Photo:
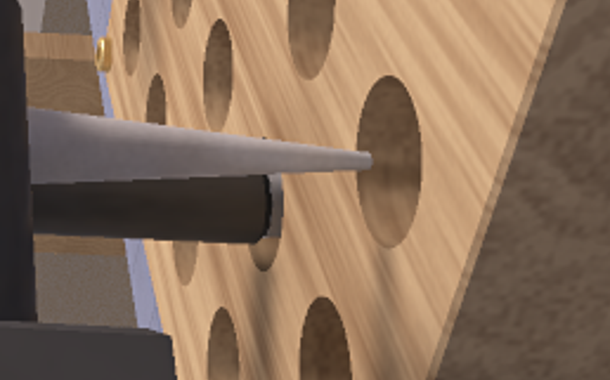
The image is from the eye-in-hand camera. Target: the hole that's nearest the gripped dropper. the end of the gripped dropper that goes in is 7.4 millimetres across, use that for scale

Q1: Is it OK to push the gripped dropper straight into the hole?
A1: Yes. It's lined up and straight, so push it straight in.
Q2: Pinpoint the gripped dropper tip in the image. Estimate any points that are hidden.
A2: [368, 161]
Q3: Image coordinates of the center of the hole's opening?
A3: [386, 161]
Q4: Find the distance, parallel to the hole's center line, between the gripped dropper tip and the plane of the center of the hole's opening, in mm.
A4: 1 mm
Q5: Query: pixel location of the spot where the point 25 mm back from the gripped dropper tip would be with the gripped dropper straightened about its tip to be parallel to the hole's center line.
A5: [80, 146]
